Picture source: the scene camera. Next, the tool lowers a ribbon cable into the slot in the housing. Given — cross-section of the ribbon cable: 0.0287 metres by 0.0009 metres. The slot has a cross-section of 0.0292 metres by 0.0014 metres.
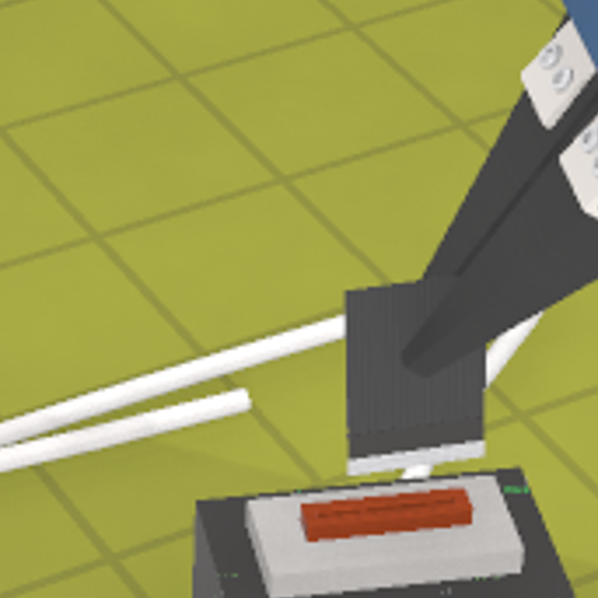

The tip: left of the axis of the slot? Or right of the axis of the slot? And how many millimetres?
right, 5.3 mm

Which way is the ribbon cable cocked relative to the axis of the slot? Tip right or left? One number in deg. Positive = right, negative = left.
4.5

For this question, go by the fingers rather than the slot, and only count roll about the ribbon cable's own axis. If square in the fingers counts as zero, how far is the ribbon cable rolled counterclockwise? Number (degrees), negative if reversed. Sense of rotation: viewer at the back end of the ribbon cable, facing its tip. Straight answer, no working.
0.2

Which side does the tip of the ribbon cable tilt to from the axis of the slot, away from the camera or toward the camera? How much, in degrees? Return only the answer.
toward, 4.3°

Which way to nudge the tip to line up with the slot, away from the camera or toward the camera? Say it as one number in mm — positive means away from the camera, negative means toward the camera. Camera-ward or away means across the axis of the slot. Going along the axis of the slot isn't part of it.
0.6

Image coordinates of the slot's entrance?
[386, 507]

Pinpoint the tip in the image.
[416, 465]

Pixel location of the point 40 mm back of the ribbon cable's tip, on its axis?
[415, 300]

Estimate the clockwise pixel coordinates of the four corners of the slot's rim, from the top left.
[317, 512], [454, 497], [455, 502], [319, 516]

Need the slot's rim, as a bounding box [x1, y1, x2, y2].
[317, 497, 455, 516]

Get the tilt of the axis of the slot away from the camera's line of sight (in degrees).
49.7°

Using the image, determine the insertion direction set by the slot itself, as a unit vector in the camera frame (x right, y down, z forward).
[0.00, 0.77, 0.63]

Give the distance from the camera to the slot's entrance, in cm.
67.6 cm

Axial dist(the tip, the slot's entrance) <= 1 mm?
no

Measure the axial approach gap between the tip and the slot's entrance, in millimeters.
12.6 mm

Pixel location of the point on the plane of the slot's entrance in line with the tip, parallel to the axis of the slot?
[412, 511]
